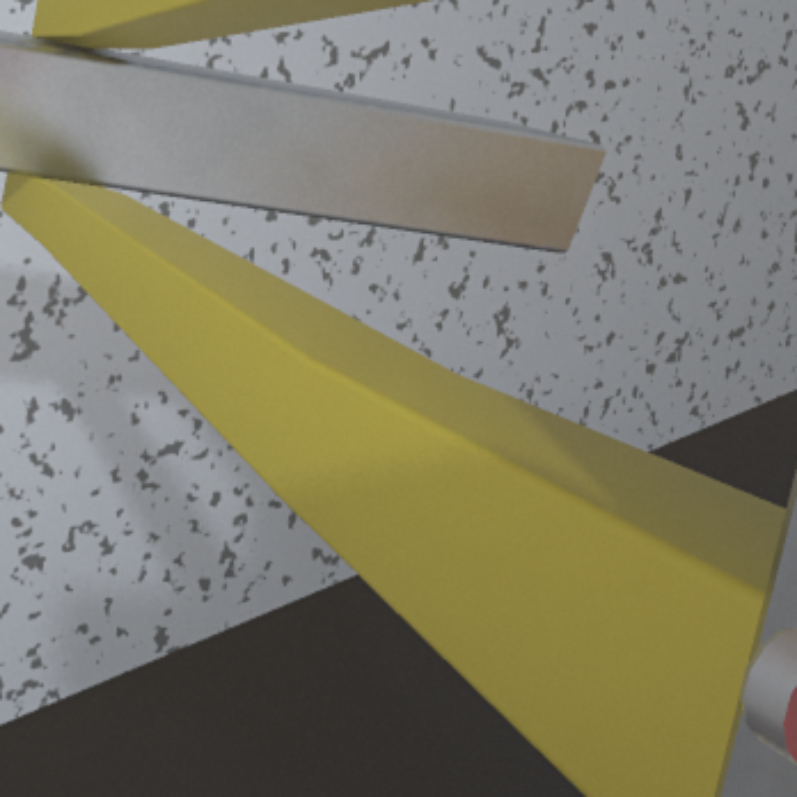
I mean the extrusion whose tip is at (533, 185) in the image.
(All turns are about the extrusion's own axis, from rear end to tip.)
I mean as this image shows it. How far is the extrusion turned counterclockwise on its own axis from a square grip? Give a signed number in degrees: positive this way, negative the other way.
-8
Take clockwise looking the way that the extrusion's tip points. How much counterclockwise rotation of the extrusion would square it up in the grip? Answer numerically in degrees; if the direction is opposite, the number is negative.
8
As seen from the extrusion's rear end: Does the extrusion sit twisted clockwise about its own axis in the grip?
Yes
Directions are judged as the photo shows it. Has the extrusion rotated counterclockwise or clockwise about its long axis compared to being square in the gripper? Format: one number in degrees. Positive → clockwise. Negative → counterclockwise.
8
